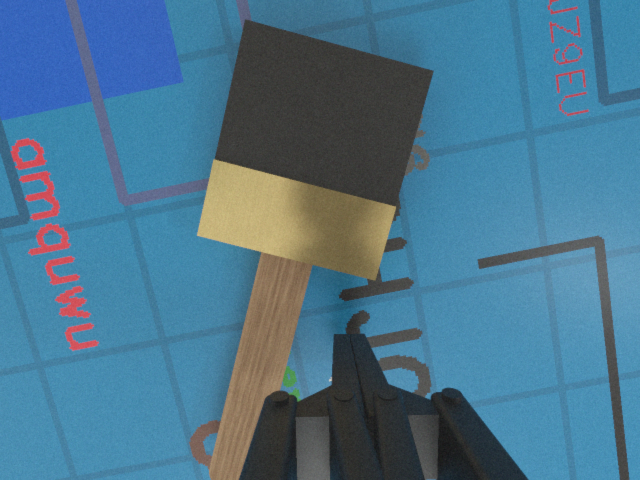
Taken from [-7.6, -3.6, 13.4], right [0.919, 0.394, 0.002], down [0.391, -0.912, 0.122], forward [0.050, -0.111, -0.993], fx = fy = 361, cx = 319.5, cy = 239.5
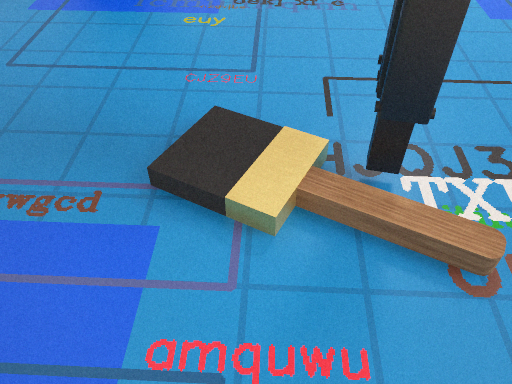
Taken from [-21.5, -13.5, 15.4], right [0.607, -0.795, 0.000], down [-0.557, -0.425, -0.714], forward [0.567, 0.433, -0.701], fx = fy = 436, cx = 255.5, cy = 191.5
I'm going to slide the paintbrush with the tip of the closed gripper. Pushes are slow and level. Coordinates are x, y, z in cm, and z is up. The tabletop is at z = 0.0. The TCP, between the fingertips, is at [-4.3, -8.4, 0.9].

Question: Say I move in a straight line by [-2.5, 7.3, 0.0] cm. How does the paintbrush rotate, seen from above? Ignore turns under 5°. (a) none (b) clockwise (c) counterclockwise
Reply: c
